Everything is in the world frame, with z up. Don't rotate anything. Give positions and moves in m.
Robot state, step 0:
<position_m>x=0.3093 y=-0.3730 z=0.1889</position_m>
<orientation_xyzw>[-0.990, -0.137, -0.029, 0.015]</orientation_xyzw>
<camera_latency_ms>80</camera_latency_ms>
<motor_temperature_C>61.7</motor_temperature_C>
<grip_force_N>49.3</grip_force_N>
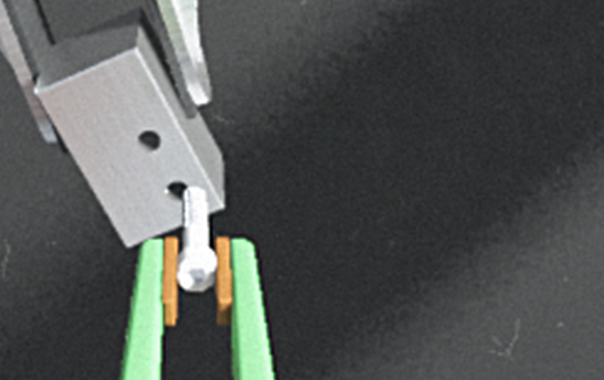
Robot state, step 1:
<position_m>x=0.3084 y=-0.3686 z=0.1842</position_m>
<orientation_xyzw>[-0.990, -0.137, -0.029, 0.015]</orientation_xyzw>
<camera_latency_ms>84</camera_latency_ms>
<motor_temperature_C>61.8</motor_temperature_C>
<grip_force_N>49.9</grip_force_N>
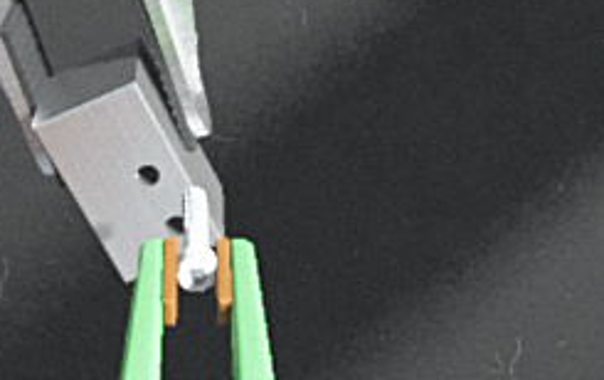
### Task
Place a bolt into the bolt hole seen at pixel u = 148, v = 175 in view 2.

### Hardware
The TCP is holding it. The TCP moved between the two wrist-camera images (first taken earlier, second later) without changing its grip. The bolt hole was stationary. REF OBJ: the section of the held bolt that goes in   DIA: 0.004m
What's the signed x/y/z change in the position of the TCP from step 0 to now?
x=-0.0009 y=0.0044 z=-0.0047
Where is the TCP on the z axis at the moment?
0.1842
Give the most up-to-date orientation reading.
[-0.990, -0.137, -0.029, 0.015]
